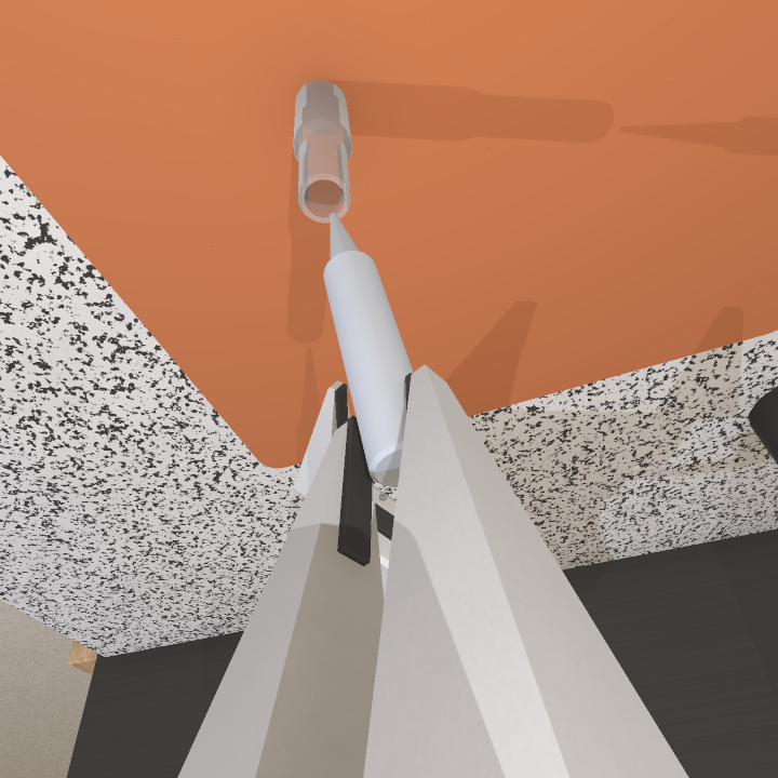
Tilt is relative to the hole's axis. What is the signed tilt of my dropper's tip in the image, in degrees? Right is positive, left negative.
-6.8°

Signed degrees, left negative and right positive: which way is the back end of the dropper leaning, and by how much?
+6.8°

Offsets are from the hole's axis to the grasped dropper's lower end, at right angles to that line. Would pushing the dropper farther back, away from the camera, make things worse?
Yes

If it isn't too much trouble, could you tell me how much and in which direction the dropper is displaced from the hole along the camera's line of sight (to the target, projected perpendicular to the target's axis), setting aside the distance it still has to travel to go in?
2.5 mm away from the camera

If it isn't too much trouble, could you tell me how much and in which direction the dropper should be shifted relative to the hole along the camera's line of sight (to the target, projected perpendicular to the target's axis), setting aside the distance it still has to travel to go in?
2.5 mm toward the camera

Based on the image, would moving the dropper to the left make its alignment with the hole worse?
No

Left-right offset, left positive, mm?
-2.7 mm
